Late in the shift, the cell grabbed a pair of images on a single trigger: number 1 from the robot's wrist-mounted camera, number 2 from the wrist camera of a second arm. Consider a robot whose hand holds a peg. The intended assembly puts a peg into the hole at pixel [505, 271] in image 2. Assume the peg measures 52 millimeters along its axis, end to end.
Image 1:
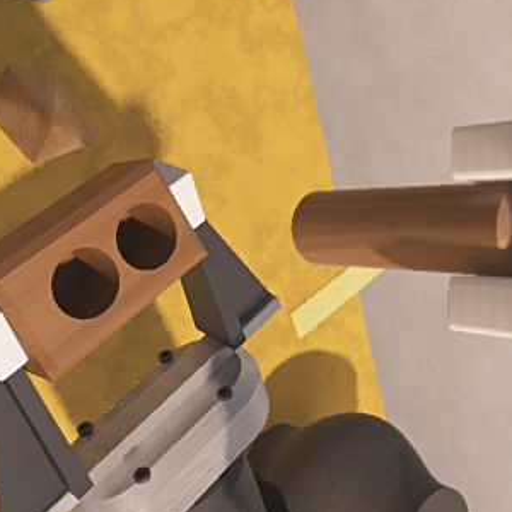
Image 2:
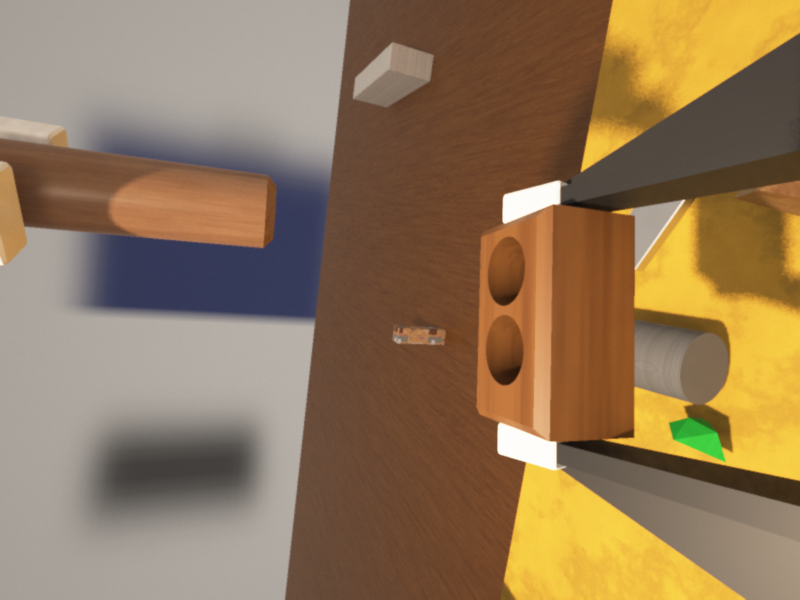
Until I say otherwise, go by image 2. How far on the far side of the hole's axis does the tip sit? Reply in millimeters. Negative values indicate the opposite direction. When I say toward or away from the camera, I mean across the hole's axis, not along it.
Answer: -0.5
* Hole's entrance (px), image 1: (147, 236)
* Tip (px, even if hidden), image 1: (314, 227)
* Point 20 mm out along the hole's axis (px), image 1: (187, 237)
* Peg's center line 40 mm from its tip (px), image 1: (471, 228)
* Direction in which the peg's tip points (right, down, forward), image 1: [-0.63, 0.03, 0.78]
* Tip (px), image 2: (274, 212)
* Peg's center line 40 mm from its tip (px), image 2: (48, 187)
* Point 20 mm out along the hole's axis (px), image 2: (432, 265)
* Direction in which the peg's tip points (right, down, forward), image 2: [0.95, 0.06, 0.31]
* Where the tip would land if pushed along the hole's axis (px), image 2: (510, 239)
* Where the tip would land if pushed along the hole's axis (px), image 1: (173, 226)

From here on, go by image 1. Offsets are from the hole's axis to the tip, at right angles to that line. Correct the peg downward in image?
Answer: Yes
